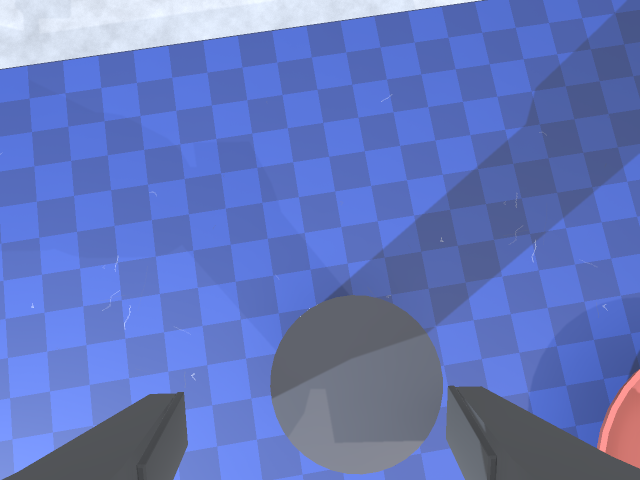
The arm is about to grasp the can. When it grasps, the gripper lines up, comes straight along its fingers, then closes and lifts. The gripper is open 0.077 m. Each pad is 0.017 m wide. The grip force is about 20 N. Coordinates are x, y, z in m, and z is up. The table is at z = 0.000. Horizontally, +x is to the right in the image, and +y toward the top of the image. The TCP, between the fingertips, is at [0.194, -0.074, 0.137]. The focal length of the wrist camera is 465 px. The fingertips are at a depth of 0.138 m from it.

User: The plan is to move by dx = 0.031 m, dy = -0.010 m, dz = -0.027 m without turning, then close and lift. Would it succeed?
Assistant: No.
